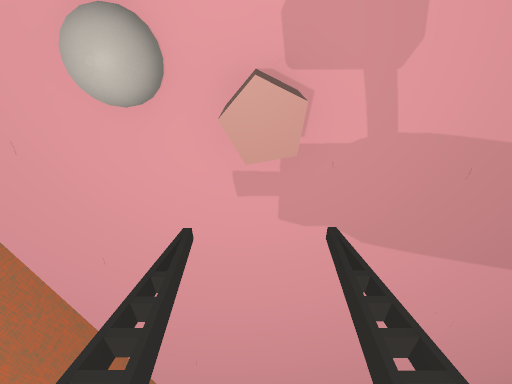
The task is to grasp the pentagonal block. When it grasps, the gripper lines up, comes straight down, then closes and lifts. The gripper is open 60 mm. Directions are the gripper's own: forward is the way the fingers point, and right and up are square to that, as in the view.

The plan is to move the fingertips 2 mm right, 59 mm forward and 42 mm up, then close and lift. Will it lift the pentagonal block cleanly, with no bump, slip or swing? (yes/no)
yes

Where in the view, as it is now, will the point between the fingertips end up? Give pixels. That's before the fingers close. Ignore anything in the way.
(261, 108)
